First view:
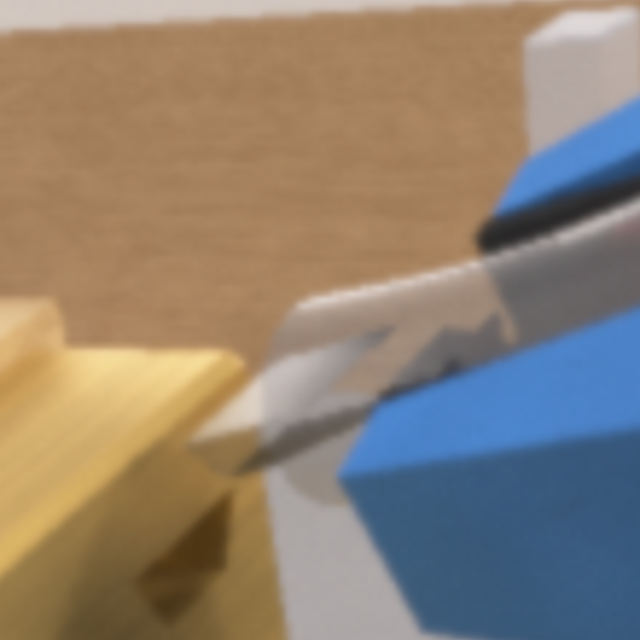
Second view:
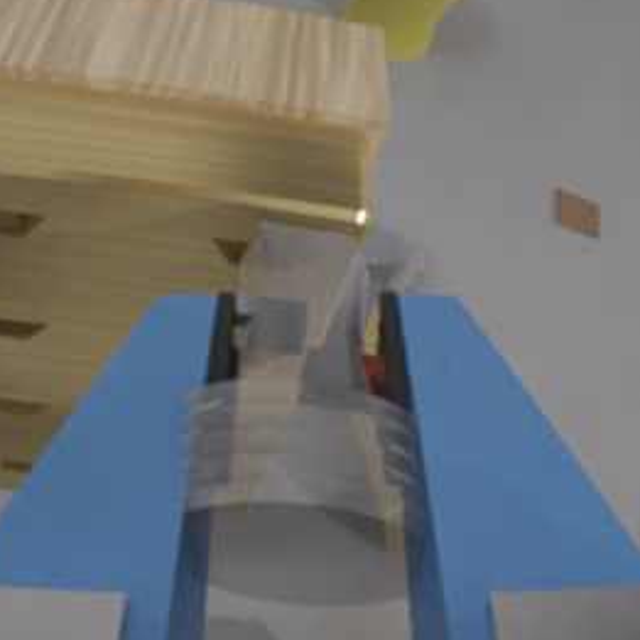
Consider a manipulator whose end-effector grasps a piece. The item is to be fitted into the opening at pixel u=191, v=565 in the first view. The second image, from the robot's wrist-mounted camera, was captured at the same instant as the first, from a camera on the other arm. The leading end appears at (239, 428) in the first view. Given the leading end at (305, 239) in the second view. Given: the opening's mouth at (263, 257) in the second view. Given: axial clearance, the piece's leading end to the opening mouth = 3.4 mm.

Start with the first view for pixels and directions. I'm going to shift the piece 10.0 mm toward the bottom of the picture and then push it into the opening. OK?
Not yet. Tilt the piece's rear end 13 degrees toward the bottom of the picture and 11 degrees to the far side, pivoting on its leading end. Then make that move, and guide it straight in.
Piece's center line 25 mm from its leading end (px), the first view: (542, 342)
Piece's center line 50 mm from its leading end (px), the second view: (301, 519)
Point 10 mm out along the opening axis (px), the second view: (261, 311)
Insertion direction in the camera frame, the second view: [0.00, -0.84, 0.54]
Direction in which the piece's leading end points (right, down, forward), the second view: [0.01, -0.64, 0.77]
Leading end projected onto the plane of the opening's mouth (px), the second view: (305, 221)
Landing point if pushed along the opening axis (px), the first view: (198, 427)

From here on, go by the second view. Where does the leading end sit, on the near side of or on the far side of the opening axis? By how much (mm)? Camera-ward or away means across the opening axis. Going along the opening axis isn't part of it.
Near side, 8.1 mm

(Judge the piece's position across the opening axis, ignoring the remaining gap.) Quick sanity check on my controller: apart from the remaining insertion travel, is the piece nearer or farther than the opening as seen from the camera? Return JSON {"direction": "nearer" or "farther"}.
{"direction": "nearer"}
